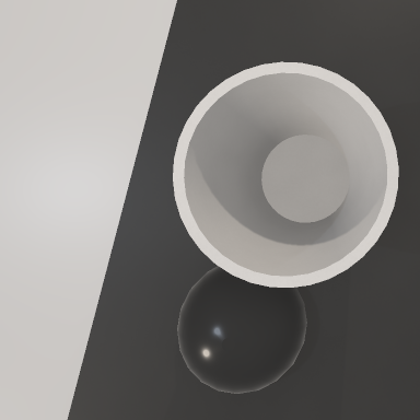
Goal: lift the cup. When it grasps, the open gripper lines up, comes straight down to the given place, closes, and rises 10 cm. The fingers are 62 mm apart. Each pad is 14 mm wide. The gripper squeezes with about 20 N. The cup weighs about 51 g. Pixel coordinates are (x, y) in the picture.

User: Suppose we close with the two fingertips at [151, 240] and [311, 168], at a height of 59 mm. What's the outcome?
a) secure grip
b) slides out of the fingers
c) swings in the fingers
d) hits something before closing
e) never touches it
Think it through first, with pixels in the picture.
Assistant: Way in: clear.
The fingers overlap it by 21 mm from their tips.
Width at the pads: 5 mm
Once gripped, the pads press on it about 10° from head-on.
Weight: about 51 g
Center of mass: [298, 176], 32 mm horizontally from the middle of where it's gripped
The pads can hold that.
Answer: a
